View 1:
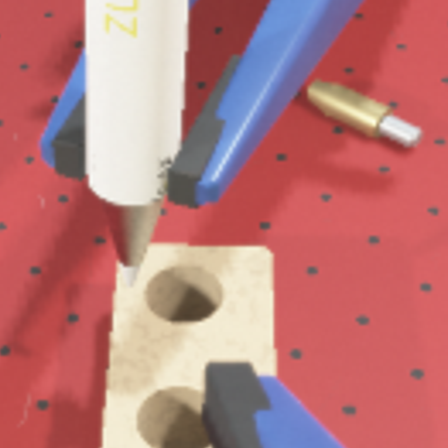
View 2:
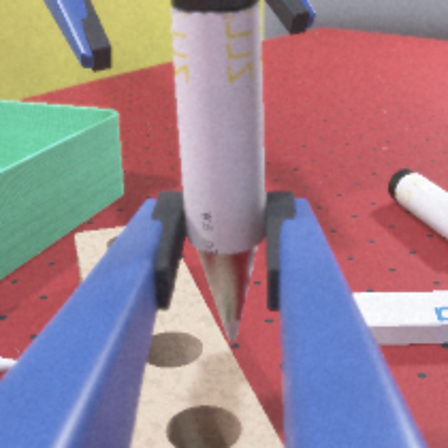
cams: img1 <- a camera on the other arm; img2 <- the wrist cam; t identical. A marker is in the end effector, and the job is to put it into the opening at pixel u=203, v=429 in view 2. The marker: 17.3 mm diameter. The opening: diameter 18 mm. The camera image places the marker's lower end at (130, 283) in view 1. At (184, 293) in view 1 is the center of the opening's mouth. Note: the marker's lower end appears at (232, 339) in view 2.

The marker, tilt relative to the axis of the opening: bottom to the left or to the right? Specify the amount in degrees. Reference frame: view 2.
1 degree right
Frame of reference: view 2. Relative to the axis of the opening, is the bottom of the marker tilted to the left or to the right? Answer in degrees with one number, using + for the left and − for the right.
-1
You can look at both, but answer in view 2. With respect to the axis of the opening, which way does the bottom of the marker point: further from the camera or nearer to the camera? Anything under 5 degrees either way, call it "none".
none
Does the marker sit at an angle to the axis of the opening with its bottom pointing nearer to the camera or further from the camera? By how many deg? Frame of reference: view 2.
3 degrees further
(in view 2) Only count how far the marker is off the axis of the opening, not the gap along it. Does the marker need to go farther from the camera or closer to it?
Closer to the camera, by 14.2 mm.
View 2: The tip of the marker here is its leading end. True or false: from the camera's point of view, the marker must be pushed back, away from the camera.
False
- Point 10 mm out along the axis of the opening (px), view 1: (184, 263)
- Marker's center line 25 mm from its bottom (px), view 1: (132, 193)
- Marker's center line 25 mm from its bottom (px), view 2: (227, 250)
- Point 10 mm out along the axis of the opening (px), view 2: (201, 397)
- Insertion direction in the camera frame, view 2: [0.01, 0.94, 0.34]
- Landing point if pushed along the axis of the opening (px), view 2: (234, 391)
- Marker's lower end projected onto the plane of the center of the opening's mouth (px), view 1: (132, 332)
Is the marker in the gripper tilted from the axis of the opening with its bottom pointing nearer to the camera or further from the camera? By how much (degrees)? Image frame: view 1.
3 degrees nearer
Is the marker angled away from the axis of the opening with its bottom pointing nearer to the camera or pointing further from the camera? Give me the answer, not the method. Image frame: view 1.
Nearer
